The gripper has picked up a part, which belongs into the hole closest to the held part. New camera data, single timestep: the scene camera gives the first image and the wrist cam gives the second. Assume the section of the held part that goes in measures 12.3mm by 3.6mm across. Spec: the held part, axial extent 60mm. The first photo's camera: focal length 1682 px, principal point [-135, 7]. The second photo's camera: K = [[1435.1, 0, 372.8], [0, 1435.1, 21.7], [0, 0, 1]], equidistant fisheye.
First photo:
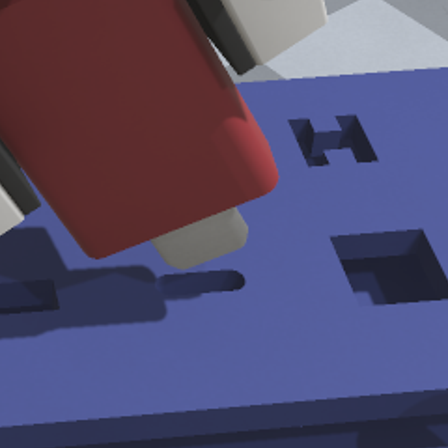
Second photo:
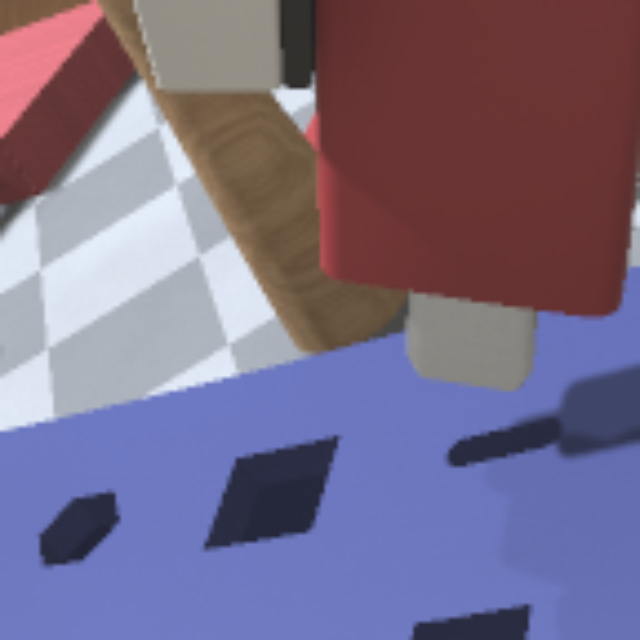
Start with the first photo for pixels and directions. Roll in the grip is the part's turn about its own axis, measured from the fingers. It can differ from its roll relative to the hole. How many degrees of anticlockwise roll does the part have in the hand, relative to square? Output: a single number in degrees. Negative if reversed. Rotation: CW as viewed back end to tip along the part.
-15
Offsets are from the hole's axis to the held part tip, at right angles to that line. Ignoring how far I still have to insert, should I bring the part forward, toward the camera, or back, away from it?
I should bring it back.
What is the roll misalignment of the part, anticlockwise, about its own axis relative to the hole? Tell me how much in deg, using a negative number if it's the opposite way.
-2
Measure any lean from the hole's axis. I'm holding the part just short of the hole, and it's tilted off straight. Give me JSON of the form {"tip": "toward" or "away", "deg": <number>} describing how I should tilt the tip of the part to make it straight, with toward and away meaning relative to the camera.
{"tip": "toward", "deg": 14}
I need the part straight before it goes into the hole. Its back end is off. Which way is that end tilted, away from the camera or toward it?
Toward the camera.
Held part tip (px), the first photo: [210, 250]
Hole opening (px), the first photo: [200, 282]
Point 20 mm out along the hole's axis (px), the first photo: [214, 177]
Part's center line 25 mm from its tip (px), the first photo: [140, 144]
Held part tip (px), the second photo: [469, 374]
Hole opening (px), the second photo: [503, 442]
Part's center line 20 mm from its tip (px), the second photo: [477, 203]
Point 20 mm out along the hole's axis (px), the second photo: [410, 299]
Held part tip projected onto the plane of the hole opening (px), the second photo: [504, 429]
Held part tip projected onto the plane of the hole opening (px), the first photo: [204, 292]
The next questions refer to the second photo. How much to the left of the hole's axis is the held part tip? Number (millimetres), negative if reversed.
-1
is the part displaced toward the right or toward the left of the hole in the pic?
toward the right
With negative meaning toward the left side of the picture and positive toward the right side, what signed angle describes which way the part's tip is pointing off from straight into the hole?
-26°
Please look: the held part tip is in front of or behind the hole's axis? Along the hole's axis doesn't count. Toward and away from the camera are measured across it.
Behind
